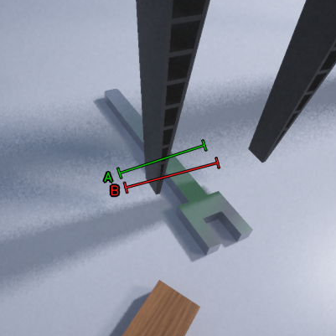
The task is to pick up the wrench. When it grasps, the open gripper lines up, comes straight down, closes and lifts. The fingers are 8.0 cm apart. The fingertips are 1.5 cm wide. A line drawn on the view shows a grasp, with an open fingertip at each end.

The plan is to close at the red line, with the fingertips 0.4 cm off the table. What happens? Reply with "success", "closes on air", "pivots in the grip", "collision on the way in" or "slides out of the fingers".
success
